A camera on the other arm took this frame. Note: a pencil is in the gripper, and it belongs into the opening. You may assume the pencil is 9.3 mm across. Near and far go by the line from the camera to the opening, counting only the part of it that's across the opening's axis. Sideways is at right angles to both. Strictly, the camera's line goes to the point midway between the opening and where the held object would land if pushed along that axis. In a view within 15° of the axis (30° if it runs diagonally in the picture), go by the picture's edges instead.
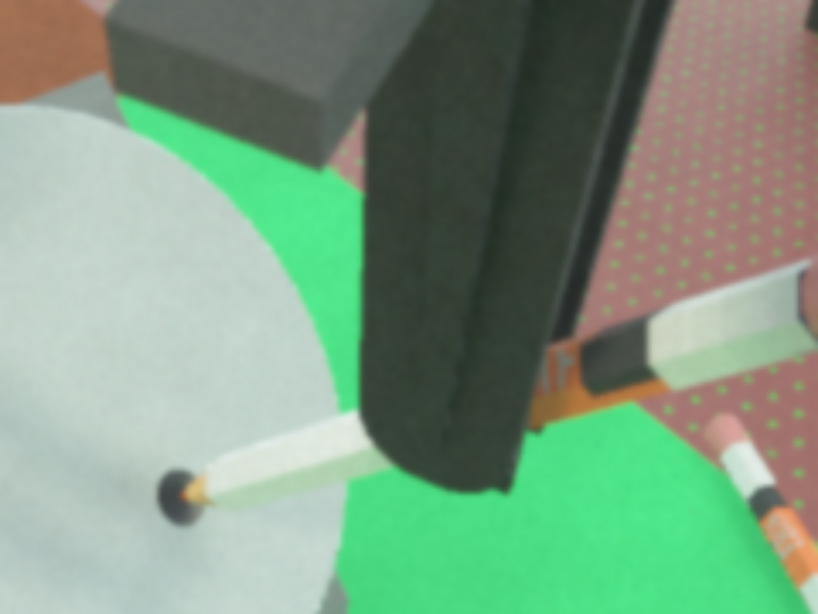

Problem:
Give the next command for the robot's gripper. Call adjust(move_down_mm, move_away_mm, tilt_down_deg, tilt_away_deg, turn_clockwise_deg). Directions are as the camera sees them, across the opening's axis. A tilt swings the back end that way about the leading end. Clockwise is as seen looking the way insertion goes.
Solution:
adjust(0.0, 0.0, 0, 0, 0)
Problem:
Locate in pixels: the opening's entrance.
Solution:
(181, 497)
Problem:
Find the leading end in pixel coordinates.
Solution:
(182, 497)
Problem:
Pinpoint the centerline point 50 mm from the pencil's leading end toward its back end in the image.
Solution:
(370, 439)
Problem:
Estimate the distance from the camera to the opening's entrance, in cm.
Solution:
24.8 cm
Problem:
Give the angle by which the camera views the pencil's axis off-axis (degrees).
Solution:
34°
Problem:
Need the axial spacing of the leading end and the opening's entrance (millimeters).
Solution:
0.2 mm
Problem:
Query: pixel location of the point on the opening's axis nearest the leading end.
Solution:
(181, 497)
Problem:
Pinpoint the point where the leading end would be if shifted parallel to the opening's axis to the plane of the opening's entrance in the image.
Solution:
(181, 497)
